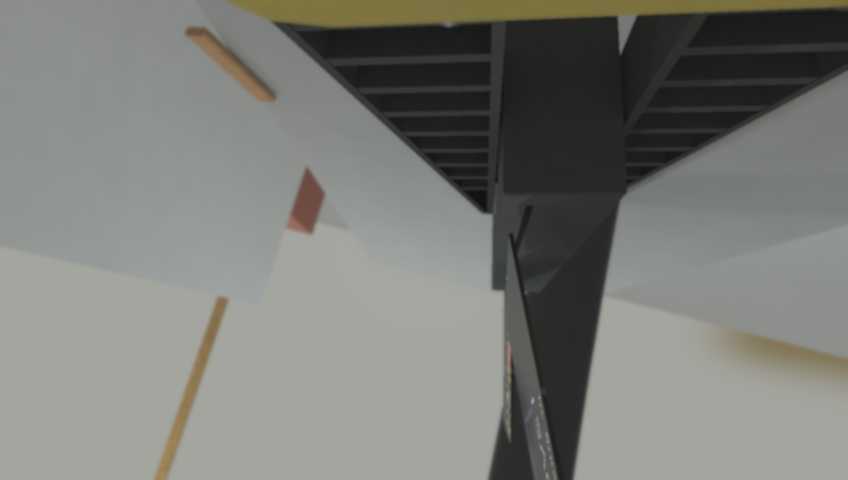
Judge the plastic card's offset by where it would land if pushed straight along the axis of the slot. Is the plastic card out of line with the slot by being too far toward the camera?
No
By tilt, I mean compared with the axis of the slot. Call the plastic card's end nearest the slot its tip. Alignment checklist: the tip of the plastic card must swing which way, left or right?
right
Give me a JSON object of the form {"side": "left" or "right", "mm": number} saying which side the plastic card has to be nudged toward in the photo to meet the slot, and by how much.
{"side": "right", "mm": 2.8}
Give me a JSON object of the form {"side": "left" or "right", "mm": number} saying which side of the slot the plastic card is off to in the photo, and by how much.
{"side": "left", "mm": 2.8}
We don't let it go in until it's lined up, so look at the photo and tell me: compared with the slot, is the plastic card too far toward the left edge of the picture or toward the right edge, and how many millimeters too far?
Toward the left edge, 2.8 mm
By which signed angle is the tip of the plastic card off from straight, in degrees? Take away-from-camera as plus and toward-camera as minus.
+12°
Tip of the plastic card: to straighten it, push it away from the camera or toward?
Toward
